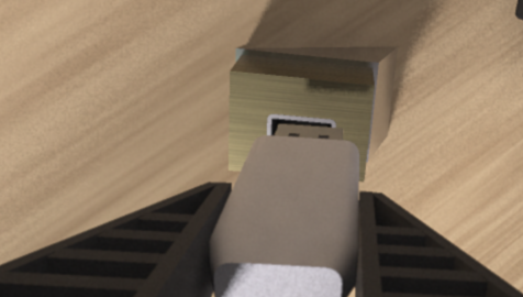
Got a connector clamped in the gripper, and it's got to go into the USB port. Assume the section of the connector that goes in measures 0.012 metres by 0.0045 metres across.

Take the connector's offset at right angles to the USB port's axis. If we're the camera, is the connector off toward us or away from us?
toward us

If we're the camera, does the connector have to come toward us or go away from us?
away from us

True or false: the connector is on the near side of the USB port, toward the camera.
True

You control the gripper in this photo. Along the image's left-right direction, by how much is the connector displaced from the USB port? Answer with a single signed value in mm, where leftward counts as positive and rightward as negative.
-2 mm
